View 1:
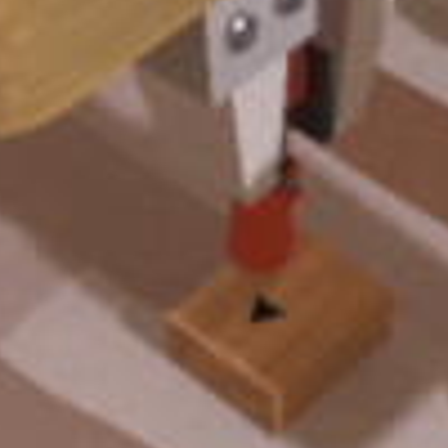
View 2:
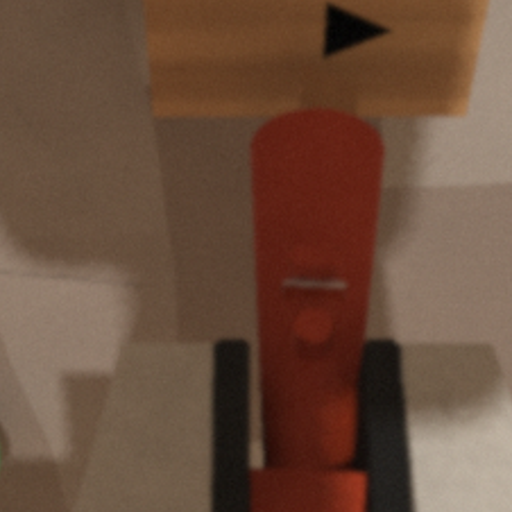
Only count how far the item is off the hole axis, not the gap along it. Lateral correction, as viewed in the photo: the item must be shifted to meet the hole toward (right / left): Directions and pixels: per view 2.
Right
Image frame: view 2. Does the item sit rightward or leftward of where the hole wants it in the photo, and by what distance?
Leftward, 2.3 mm
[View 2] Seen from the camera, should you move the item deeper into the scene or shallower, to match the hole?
Shallower
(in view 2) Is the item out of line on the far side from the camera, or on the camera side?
On the far side from the camera, 3.0 mm.
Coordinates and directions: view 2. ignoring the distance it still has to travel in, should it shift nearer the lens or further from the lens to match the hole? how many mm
nearer the lens, 3.0 mm
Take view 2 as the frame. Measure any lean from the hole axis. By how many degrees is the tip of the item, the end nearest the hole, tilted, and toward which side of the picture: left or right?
3.2° to the right
